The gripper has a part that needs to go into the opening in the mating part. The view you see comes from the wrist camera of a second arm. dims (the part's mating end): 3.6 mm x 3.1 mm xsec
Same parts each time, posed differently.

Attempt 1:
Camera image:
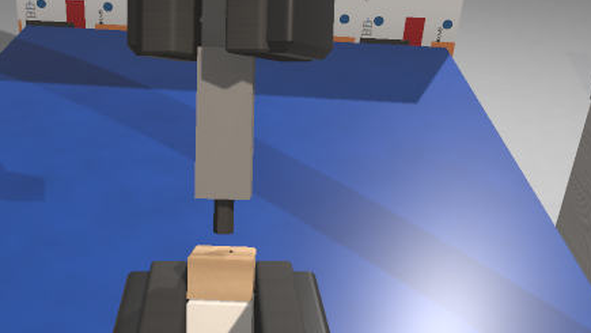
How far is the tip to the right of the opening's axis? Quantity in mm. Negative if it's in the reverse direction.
0.0
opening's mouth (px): (223, 251)
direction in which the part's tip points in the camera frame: [-0.02, 1.00, 0.08]

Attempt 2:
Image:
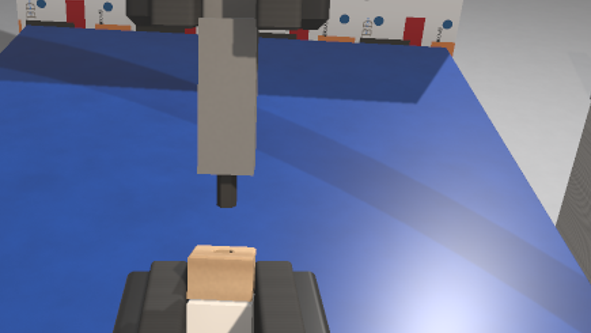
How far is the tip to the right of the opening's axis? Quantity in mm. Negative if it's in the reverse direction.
0.4
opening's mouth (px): (223, 251)
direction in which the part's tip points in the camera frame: [-0.02, 0.97, 0.22]

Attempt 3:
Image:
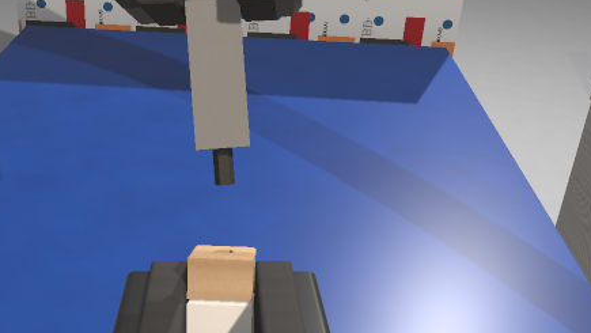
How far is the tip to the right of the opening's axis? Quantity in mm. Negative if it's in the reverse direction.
0.1
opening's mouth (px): (223, 251)
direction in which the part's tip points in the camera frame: [0.07, 1.00, 0.03]
